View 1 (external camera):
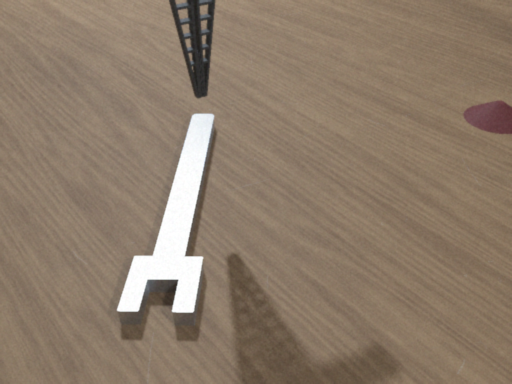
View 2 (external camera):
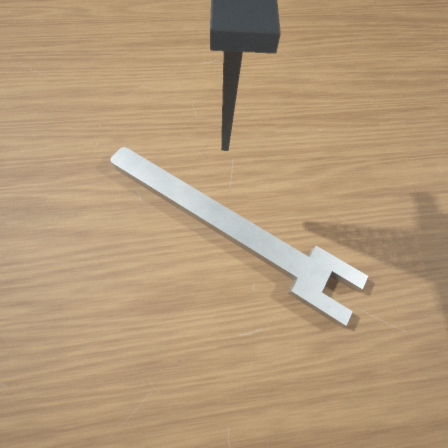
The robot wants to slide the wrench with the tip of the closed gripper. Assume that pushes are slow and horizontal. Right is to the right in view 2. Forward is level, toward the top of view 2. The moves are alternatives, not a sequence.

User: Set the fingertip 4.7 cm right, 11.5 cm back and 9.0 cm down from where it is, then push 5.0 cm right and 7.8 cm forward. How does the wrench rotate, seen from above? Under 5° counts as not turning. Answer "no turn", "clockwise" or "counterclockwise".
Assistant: counterclockwise

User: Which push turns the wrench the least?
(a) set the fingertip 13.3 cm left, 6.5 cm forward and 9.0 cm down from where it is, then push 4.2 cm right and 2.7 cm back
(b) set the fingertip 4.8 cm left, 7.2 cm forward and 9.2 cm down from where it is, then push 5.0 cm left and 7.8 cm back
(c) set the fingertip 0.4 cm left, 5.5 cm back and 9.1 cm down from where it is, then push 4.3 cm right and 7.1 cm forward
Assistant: (a)

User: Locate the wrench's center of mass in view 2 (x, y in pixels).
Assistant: [236, 229]

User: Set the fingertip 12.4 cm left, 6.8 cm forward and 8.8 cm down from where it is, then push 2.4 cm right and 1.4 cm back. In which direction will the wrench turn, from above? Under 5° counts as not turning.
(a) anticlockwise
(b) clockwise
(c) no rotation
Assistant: c

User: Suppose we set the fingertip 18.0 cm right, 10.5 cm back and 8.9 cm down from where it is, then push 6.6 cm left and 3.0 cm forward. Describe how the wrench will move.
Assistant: It slides along with almost no turn.

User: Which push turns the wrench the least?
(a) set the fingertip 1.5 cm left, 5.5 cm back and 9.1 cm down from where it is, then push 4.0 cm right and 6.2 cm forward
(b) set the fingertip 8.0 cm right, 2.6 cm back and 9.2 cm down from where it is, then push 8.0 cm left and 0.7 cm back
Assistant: (b)

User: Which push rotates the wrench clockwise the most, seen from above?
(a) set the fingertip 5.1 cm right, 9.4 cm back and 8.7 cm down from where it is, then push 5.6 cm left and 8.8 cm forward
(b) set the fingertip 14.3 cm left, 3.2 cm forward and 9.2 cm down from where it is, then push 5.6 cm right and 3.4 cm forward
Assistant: (b)

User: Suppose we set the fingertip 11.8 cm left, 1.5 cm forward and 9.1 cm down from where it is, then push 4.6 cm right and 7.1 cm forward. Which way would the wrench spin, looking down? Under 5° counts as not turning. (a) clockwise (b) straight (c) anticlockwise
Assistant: a

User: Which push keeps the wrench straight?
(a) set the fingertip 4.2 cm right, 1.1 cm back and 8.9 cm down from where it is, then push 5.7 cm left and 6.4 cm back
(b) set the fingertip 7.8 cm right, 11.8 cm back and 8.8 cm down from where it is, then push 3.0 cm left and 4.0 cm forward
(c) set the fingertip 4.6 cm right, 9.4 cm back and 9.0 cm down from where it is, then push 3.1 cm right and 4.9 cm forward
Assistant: (b)

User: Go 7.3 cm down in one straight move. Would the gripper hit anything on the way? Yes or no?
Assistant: No

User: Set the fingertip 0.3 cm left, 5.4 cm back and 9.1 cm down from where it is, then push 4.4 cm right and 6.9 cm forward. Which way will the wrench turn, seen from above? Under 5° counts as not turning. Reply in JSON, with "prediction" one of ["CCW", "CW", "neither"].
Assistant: {"prediction": "CW"}
